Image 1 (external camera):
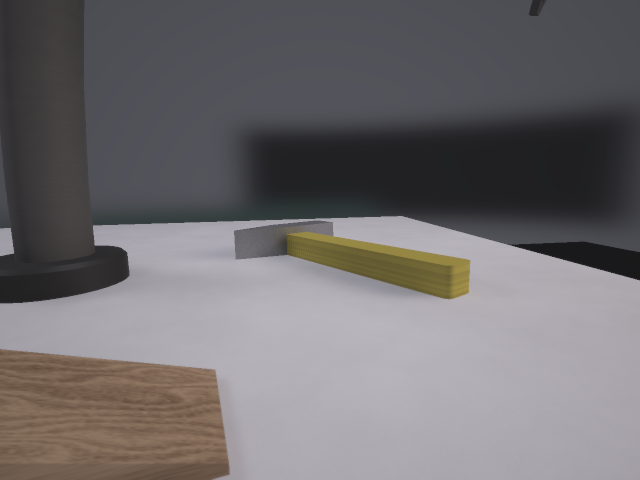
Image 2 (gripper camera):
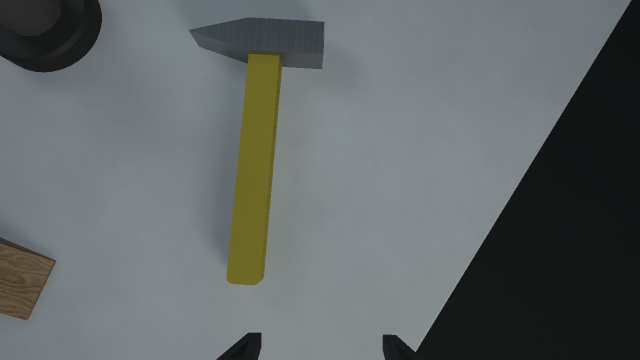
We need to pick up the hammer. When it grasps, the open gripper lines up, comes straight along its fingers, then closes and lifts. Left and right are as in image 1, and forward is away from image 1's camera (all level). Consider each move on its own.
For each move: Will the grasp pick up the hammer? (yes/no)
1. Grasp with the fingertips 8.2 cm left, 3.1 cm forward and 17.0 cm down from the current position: no
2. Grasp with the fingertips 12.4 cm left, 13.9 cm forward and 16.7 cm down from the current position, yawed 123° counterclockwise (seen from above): no
